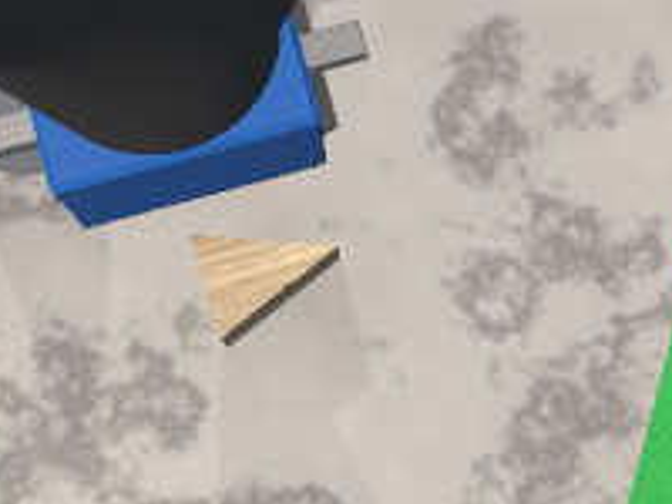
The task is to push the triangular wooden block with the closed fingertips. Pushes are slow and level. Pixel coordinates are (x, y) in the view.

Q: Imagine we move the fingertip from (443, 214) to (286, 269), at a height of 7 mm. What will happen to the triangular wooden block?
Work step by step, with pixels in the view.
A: In the view, it goes mostly left.
The center of mass is at (252, 279).
The push's line passes through the center of mass.
Pushing left, through the center of mass, slides it with almost no turn.
Answer: It slides along with almost no turn.
